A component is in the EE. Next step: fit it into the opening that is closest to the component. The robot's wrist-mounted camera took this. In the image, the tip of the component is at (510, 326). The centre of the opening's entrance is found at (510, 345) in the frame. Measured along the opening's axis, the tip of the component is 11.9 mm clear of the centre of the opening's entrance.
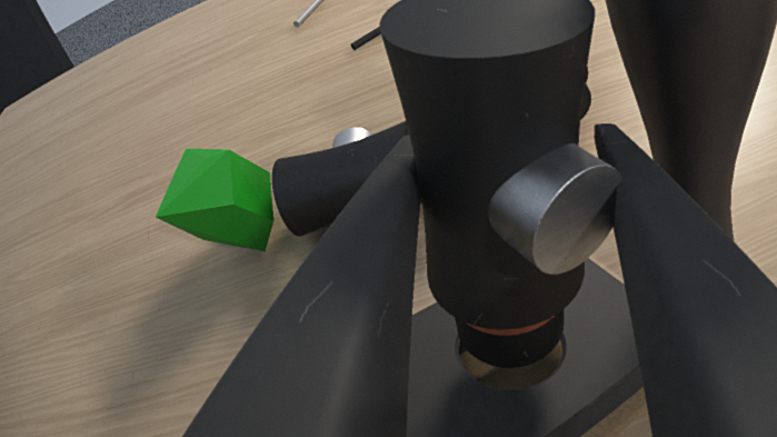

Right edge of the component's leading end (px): (561, 323)
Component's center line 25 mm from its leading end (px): (504, 252)
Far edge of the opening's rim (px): (509, 307)
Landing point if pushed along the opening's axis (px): (511, 356)
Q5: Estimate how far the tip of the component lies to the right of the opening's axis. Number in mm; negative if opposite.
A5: +0.2
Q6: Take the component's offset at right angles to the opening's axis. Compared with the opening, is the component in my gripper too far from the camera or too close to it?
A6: It's too close to the camera.
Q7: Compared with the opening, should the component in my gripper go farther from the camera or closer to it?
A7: It should go farther from the camera.
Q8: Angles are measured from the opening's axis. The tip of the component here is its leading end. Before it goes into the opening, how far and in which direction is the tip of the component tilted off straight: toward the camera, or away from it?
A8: 3° away from the camera
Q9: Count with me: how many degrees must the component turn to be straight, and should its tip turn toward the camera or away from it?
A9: 3 degrees, toward the camera.
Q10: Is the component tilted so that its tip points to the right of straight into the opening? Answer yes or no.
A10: yes
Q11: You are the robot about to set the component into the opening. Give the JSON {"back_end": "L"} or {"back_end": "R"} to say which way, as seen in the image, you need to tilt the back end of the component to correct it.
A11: {"back_end": "R"}
